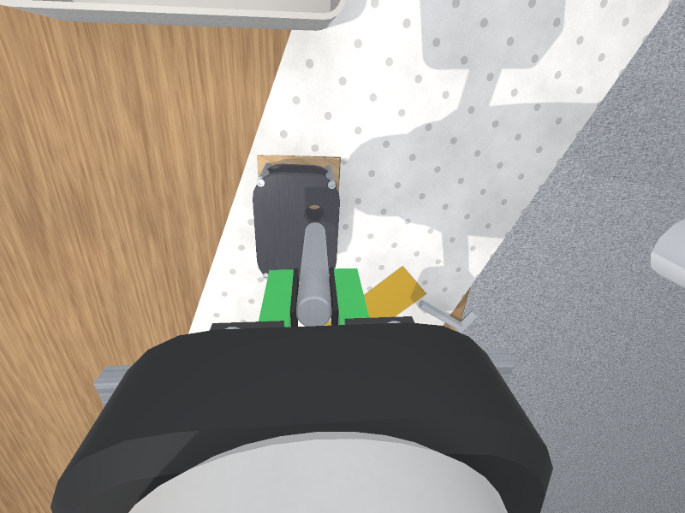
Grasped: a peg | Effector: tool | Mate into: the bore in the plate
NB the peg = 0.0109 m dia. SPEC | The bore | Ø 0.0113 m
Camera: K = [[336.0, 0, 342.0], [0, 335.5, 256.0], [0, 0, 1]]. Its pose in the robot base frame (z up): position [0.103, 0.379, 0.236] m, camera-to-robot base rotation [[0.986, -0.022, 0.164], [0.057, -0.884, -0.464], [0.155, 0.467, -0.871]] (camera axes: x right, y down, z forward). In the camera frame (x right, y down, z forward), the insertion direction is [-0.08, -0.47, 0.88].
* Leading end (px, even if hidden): (315, 231)
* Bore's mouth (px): (314, 214)
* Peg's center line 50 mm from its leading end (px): (314, 266)
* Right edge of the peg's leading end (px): (324, 231)
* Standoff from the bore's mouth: 26.3 mm
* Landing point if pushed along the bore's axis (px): (314, 214)
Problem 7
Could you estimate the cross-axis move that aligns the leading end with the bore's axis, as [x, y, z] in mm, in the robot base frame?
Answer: [0.0, 0.1, 0.0]
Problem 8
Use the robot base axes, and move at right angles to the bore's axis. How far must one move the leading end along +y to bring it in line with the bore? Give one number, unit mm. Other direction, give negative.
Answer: 0.1
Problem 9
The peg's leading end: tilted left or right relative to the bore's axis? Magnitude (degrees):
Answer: Right, 1 deg
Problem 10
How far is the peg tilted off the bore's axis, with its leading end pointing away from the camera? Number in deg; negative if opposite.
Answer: 7
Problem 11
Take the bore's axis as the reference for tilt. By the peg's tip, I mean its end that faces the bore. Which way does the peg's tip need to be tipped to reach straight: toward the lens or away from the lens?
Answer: Toward the lens, by 7°.
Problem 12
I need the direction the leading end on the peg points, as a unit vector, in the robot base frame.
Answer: [0.09, -0.13, -0.99]
